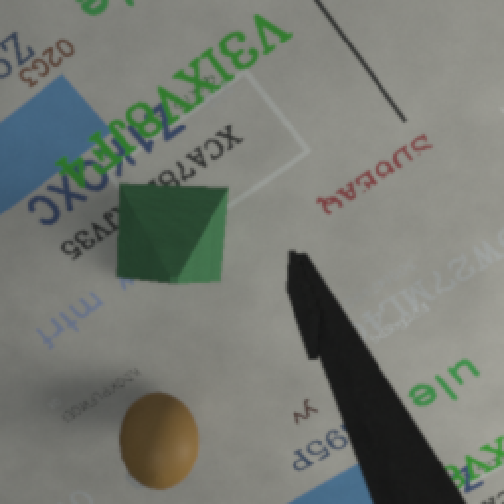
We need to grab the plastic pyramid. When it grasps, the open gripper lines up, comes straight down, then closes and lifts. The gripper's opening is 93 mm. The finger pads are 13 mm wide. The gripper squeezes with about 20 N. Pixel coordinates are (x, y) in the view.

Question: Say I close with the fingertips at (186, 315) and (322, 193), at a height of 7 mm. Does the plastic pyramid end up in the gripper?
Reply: No
